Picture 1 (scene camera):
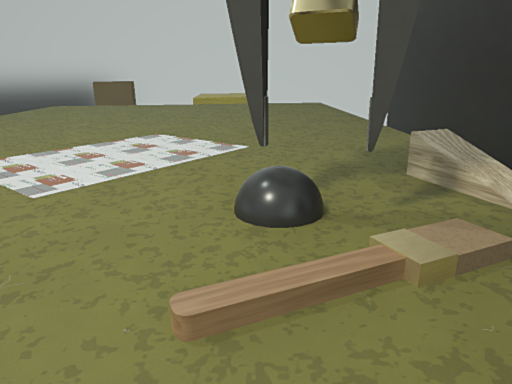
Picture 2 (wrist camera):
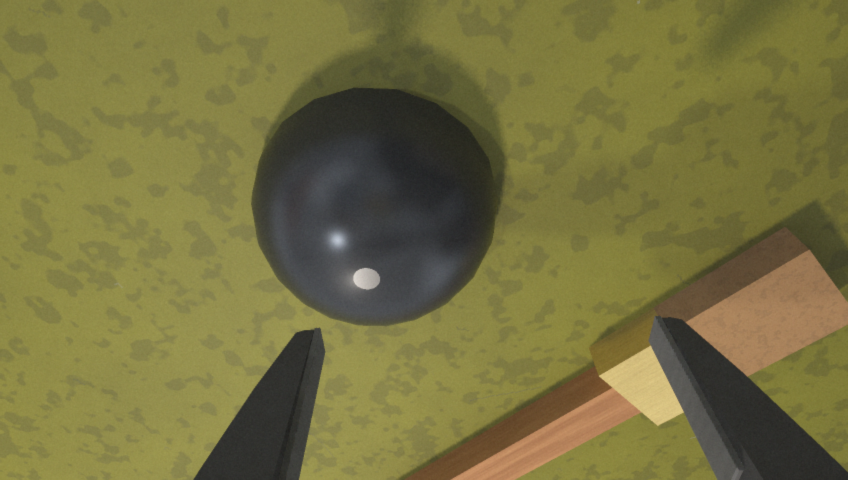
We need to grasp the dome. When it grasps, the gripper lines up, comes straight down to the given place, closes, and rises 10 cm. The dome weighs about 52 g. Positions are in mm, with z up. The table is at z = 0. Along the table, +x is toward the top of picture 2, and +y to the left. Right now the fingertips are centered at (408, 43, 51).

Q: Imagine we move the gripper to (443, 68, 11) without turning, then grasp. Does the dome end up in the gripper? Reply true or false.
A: false
